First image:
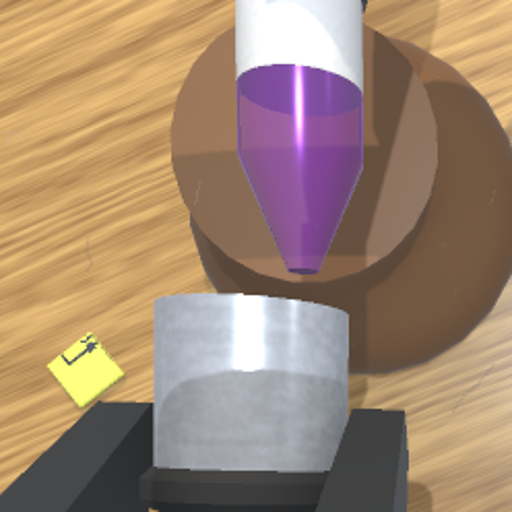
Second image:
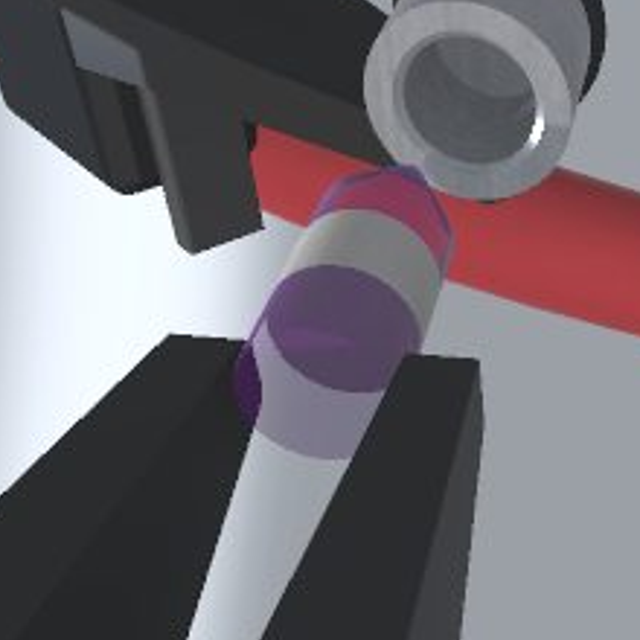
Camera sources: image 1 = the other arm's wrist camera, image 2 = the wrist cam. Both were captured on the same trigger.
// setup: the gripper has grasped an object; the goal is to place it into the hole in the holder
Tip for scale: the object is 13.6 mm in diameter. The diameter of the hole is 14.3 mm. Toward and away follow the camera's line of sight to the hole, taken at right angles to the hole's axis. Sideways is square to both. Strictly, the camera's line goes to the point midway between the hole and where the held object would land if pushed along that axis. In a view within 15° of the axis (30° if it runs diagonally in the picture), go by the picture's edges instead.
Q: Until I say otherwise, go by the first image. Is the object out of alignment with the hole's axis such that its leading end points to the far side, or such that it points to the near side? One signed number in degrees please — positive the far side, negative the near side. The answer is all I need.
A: -2
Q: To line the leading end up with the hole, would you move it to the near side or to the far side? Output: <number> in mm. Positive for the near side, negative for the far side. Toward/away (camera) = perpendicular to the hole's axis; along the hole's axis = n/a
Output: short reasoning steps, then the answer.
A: The first image: leading end at (303, 271), hole at (254, 310)
The second image: leading end at (409, 178), hole at (468, 106)
Let g be the gap along the axis, d the offset away from the first image's camera, and s the offset to the right in the first image
s ≈ 5.4 mm
In the first image it looks 4.7 mm out along the axis: 0.99 g - 0.14 d = 4.7
In the second image it looks -2.9 mm across the axis (right is positive): 0.79 d + 0.62 s = -2.9
Solving: g = 3.6 mm, d = -7.9 mm
Answer: -7.9
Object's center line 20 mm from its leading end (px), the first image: (300, 92)
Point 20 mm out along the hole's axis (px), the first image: (256, 140)
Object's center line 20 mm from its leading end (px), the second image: (368, 274)
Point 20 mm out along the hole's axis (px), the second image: (431, 198)
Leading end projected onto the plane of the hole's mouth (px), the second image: (416, 163)
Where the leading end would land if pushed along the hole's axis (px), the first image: (302, 303)
